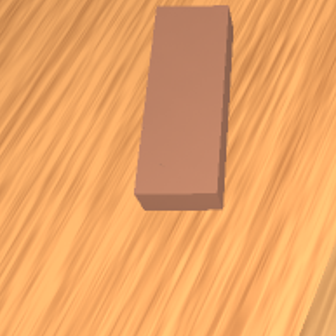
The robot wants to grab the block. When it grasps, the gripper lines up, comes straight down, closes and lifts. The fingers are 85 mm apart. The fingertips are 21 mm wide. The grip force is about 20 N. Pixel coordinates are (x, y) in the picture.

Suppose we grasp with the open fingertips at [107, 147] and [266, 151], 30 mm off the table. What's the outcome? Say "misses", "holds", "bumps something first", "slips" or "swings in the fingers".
misses
